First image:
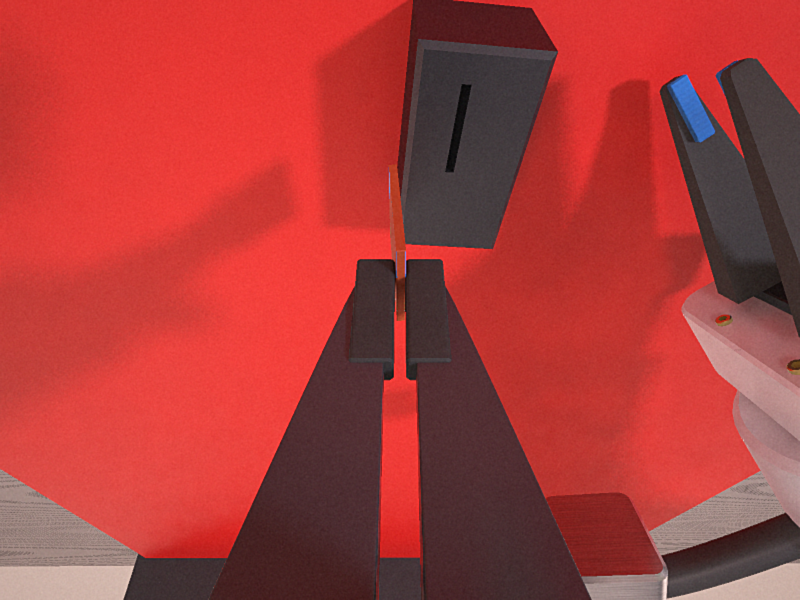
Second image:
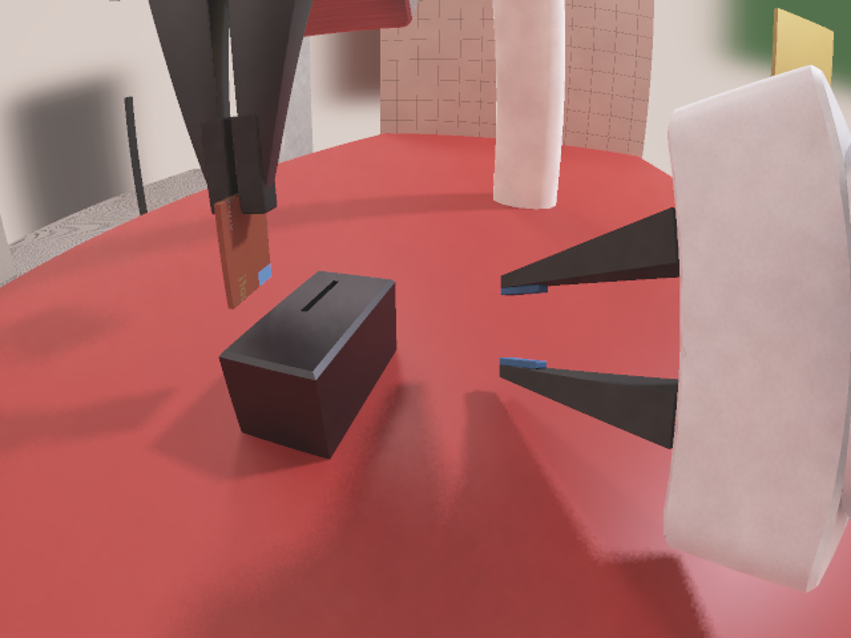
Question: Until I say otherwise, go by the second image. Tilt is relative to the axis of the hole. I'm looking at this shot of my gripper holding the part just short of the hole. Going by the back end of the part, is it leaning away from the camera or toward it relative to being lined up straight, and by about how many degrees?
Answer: Toward the camera, 2°
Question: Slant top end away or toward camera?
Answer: away
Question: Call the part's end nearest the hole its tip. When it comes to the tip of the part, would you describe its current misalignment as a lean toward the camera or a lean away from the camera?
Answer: Away
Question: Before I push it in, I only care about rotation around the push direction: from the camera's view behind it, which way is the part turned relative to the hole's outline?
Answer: Counterclockwise
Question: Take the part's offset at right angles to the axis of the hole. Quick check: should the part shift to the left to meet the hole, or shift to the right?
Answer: It should shift to the right.
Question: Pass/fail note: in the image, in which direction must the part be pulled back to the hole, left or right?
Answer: Right
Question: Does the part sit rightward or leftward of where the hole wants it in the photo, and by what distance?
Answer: Leftward, 22.8 mm
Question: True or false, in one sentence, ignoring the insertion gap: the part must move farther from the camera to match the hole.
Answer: True, it must move farther from the camera.
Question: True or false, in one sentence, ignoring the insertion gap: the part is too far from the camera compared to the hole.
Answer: False, it is not too far from the camera.
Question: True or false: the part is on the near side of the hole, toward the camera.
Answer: True
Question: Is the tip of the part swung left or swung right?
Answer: It's swung left.
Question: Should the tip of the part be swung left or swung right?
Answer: It should be swung right.
